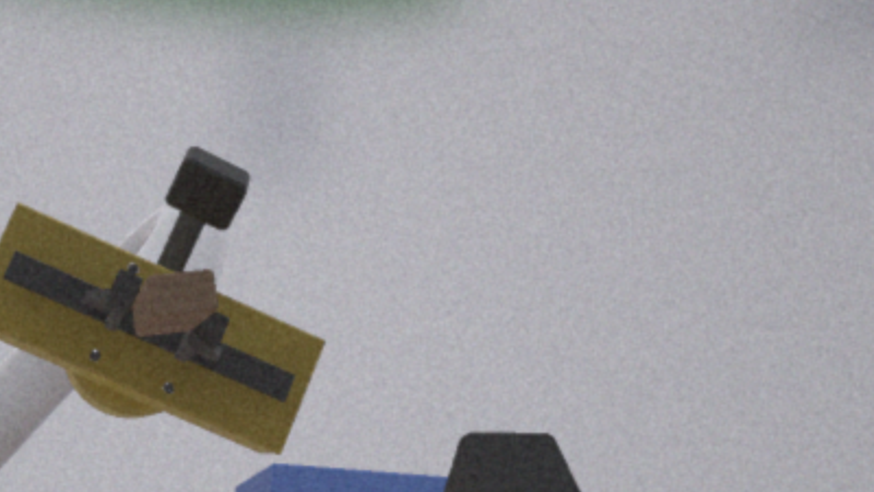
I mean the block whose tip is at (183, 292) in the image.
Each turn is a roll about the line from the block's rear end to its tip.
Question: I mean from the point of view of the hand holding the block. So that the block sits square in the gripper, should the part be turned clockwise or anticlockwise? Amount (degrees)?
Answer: 31° anticlockwise
